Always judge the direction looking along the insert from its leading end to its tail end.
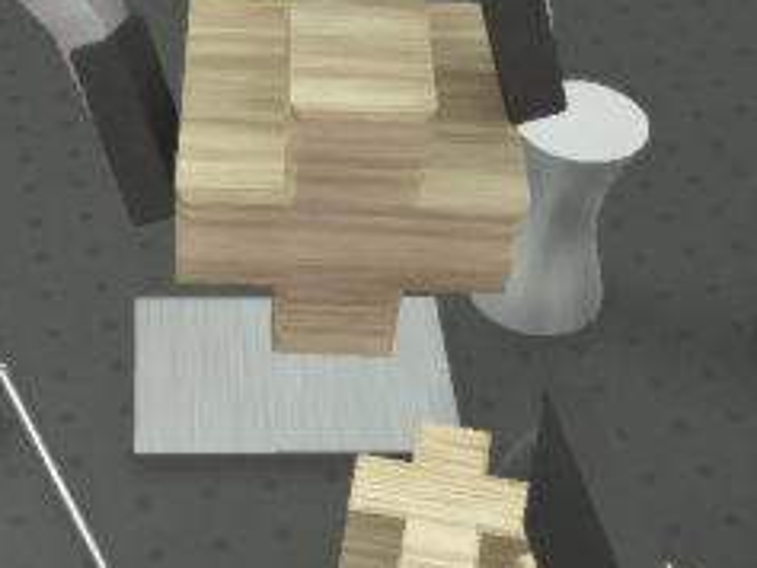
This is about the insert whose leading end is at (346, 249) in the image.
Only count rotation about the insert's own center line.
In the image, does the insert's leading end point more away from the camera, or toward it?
toward
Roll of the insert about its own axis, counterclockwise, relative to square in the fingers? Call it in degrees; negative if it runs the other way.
-22
